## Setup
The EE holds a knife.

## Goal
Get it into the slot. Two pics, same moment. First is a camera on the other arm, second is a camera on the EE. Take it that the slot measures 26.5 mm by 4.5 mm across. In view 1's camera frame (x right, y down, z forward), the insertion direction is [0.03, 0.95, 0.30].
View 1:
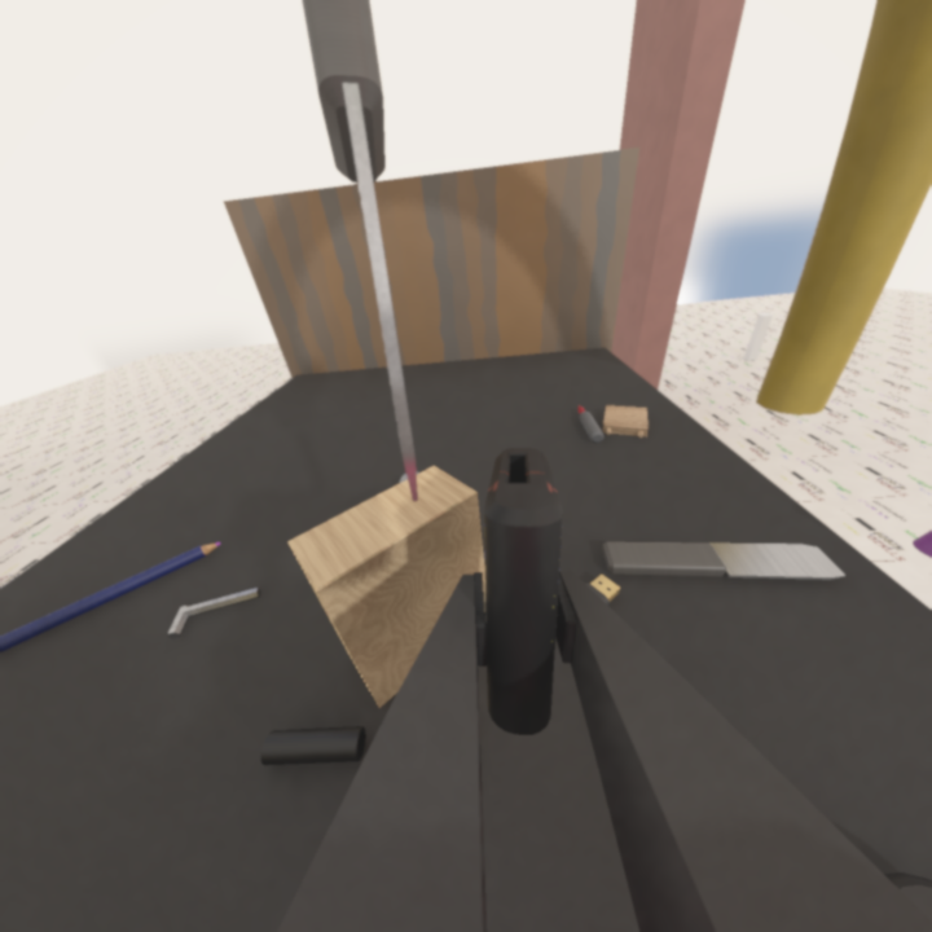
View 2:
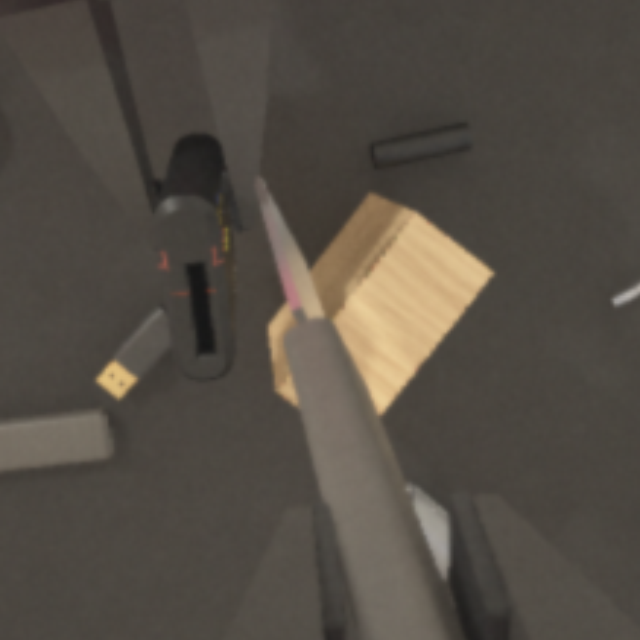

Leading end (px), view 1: (412, 487)
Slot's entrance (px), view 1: (517, 465)
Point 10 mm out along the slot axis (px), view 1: (518, 428)
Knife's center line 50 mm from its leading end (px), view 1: (367, 204)
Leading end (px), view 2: (276, 211)
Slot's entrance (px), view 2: (201, 312)
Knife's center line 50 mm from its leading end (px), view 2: (316, 334)
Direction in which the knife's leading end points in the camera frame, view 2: [-0.15, -0.49, 0.86]
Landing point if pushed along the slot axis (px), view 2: (275, 206)
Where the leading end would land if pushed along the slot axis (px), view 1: (413, 503)
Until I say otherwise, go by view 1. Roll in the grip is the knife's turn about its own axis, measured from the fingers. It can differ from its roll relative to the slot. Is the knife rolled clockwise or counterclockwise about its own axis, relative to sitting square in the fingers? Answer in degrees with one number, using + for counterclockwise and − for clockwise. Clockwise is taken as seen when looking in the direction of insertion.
21
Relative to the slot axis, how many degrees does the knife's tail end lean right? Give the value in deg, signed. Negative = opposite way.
-5
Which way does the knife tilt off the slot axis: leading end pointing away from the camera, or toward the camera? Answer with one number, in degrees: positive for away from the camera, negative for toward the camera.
-5
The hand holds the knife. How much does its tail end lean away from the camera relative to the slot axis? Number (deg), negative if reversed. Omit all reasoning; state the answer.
5
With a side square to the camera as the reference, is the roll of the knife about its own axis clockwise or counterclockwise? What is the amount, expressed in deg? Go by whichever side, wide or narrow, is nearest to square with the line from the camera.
Counterclockwise, 1°
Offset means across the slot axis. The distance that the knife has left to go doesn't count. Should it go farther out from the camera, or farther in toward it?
Farther out from the camera, 23.7 mm.
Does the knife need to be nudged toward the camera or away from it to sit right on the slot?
Away from it
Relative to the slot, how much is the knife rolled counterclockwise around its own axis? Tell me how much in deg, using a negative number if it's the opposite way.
21
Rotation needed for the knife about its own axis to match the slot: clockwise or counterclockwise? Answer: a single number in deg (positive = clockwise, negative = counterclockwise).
21
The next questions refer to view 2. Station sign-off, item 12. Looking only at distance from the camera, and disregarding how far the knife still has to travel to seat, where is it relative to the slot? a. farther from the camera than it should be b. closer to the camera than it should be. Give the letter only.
b
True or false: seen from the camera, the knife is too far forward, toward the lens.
True
